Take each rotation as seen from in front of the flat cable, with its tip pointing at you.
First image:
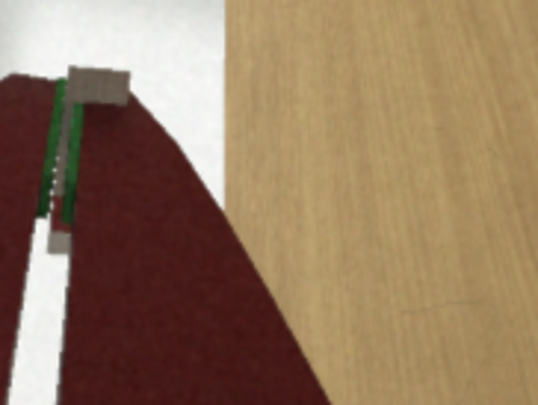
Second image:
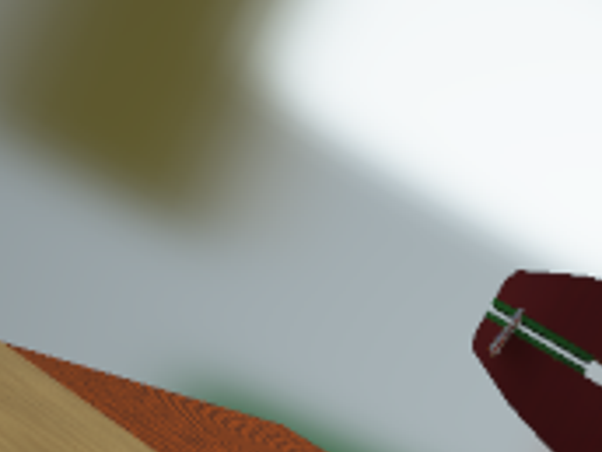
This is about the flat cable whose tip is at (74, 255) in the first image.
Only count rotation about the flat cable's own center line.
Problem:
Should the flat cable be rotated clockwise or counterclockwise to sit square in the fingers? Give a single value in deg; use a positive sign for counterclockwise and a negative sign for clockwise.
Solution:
7.4
